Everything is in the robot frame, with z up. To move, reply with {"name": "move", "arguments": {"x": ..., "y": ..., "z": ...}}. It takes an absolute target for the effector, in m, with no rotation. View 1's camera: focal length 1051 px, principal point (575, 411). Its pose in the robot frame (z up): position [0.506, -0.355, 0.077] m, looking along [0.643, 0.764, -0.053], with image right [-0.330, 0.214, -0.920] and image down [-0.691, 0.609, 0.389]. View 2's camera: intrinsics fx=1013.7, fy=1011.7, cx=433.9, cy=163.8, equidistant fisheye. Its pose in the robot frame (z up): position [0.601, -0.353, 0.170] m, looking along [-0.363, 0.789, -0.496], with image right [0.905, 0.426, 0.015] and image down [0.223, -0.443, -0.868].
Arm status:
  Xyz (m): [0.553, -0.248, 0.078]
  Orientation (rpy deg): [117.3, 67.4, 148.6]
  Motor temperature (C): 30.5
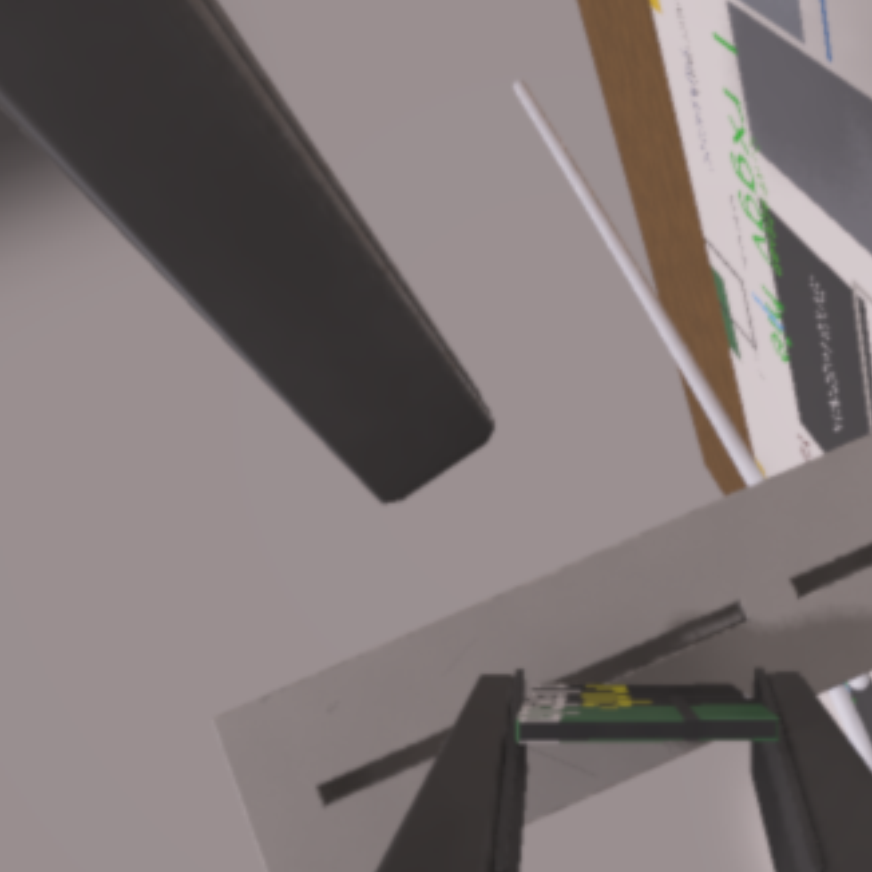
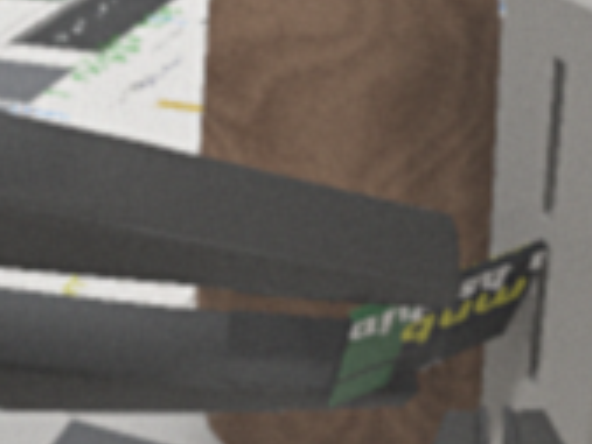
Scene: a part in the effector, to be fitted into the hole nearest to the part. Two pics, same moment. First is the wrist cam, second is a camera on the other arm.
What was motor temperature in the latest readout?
30.5 C

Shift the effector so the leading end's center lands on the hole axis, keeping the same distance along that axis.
{"name": "move", "arguments": {"x": 0.556, "y": -0.250, "z": 0.074}}
